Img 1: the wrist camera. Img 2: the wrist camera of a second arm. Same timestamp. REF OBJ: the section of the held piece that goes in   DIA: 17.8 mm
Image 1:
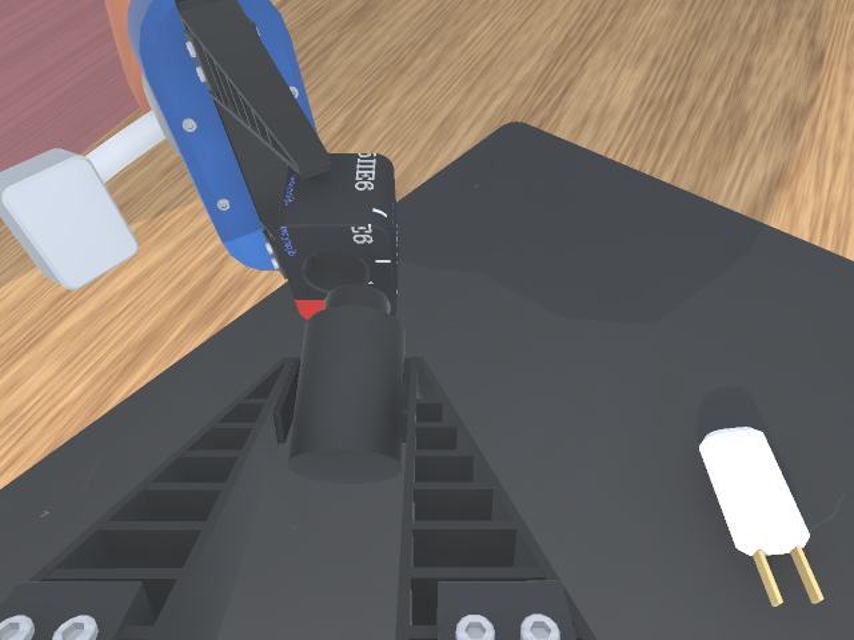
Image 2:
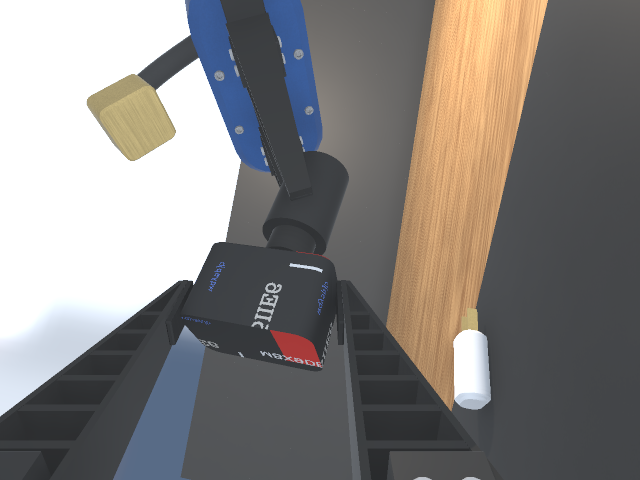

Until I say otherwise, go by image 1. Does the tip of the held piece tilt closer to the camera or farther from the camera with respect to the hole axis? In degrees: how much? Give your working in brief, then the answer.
If it were straight, the held piece would be seen about 54° from end-on
It's seen about 56° from end-on
Its rear end leans 56 - 54 = 2° farther from the camera, so its tip points closer to the camera
Answer: Closer, 2°

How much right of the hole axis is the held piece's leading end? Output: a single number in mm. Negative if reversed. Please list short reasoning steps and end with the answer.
Tip at [357, 302], hole at [336, 274]
Gap along the axis ≈ 8.6 mm
Pushed straight in, it lands at [359, 277]
Its miss has a component of 23.9 px right
Scale that way ≈ 3.6 px/mm
Offset = 23.9 / 3.6 = 6.6 mm
Answer: +6.6

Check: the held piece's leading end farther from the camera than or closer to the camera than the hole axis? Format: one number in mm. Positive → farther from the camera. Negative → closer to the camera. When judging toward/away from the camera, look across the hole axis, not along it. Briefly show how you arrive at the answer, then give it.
Image 1: tip at [357, 302], hole at [336, 274]
Image 2: tip at [285, 259], hole at [271, 269]
Let g be the gap along the axis, d the offset away from image 1's camera, and s the offset to the right in image 1
s ≈ 6.6 mm
In image 1 it looks 6.9 mm out along the axis: 0.78 g + 0.62 d - 0.02 s = 6.9
In image 2 it looks 4.0 mm across the axis (right is positive): 0.83 d + 0.55 s = 4.0
Solving: g = 8.7 mm, d = 0.4 mm
Answer: +0.4

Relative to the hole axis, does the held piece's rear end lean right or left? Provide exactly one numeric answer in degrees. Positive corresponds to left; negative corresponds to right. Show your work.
Tip at [357, 302]
30 mm back along its center line: [350, 404]
If it were straight, that would be at [349, 402]
The difference has a component of 1.1 px right
At about 4.13 px/mm, that's 1.1 / 4.13 = 0.3 mm
Its rear end leans asin(0.3 / 30) = 1° that way, so its tip points left
Answer: -1

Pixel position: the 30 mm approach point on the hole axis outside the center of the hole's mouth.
[325, 368]

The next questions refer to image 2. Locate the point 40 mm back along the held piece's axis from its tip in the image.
[316, 183]

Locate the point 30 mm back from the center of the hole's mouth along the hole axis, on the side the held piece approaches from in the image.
[294, 205]

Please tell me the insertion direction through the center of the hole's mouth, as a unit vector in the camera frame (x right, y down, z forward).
[-0.24, 0.80, -0.55]

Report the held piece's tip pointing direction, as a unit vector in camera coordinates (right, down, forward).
[-0.28, 0.79, -0.54]

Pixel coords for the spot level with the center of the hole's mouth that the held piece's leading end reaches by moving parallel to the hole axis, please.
[279, 279]

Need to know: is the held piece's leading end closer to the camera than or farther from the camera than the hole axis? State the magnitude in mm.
Farther, 5.4 mm

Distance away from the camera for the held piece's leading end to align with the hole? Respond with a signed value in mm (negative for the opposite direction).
-5.4

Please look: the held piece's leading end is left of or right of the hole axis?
Right

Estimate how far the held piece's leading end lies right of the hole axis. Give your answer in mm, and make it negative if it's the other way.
+4.0
